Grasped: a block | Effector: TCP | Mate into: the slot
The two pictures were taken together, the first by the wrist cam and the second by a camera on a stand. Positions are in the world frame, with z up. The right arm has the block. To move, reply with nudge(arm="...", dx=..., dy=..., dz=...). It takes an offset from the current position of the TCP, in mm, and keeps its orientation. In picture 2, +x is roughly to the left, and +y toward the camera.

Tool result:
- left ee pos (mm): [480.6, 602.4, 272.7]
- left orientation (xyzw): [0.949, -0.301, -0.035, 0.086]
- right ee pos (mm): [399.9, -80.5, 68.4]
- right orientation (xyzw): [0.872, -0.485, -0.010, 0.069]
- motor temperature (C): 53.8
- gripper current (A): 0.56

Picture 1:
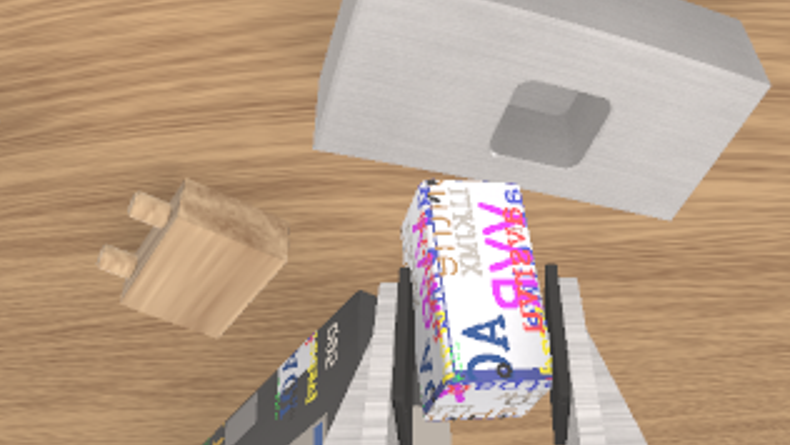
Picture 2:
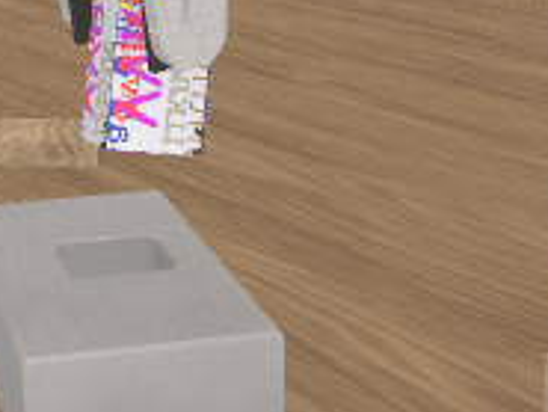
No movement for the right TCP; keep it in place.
nudge(arm="right", dx=0.0, dy=0.0, dz=0.0)
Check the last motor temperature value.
53.8 C
